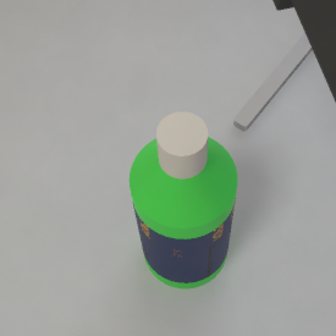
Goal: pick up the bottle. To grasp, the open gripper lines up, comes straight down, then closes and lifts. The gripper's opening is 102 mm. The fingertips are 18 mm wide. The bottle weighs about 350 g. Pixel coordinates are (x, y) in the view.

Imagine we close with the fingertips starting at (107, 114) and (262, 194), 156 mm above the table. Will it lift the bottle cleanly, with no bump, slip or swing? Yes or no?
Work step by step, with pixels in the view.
Way in: clear.
The fingers overlap it by 20 mm from their tips.
Width at the pads: 27 mm
Once gripped, the pads press on it head-on.
Weight: about 350 g
Center of mass: (184, 211), 1 mm horizontally from the middle of where it's gripped
The pads can hold that.
Answer: Yes
